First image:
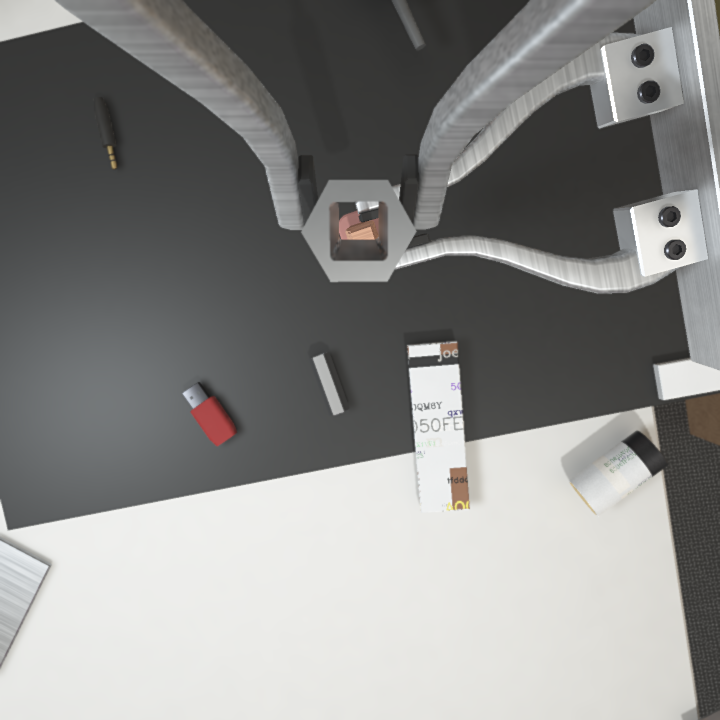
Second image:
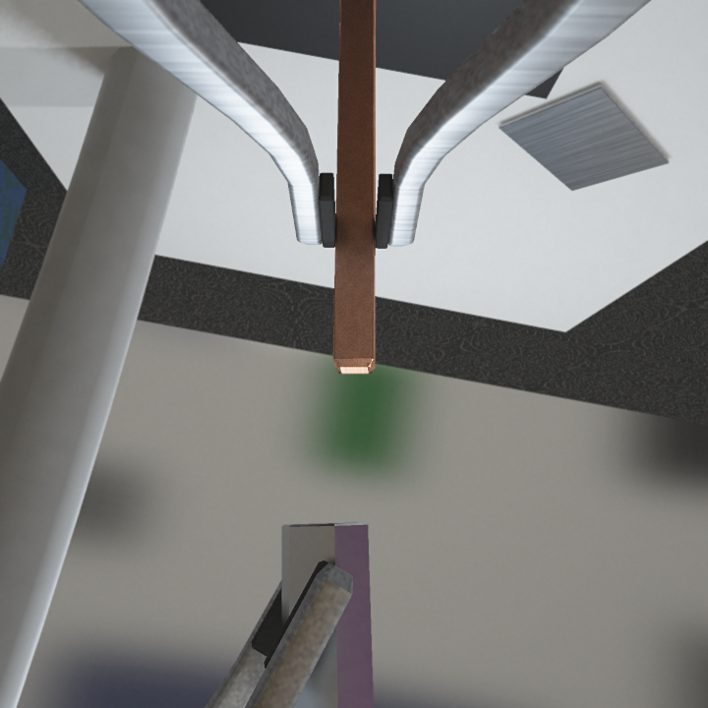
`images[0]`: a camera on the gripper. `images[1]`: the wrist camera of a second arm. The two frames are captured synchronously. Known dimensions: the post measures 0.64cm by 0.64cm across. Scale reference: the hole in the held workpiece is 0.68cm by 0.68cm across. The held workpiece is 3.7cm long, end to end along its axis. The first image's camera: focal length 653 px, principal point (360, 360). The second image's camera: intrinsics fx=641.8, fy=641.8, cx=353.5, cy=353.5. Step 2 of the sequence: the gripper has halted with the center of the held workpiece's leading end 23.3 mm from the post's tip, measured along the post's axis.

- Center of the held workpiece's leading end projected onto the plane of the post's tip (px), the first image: (358, 219)
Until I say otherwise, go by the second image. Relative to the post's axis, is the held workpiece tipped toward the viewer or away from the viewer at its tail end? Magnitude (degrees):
Away, 1°
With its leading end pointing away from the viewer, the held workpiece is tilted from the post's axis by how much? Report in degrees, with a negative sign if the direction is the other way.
-1
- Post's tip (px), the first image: (363, 239)
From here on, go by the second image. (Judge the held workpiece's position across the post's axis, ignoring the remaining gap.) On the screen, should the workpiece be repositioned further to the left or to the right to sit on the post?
It should be repositioned further to the right.
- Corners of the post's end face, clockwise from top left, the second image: (336, 366), (370, 366), (371, 374), (339, 374)
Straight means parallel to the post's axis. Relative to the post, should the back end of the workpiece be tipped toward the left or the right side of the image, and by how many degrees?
Toward the left side, 2 degrees
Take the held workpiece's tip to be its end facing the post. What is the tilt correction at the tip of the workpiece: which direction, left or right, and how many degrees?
Right, 2°
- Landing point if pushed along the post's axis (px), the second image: (327, 369)
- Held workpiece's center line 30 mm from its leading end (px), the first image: (358, 228)
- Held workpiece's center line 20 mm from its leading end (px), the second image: (326, 671)
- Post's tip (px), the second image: (354, 370)
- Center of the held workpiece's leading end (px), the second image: (324, 523)
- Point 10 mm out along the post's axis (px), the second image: (353, 433)
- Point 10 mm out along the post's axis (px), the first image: (364, 241)
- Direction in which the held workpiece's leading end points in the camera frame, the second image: [-0.03, -0.97, 0.25]
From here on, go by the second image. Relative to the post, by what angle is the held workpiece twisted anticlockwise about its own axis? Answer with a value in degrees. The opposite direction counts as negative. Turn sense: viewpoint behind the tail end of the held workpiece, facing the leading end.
-18
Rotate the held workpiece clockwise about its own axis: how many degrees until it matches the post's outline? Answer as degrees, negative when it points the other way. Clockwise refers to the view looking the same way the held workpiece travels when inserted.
-18
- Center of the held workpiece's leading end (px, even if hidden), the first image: (358, 219)
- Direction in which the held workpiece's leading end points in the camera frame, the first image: [0.00, -0.25, 0.97]
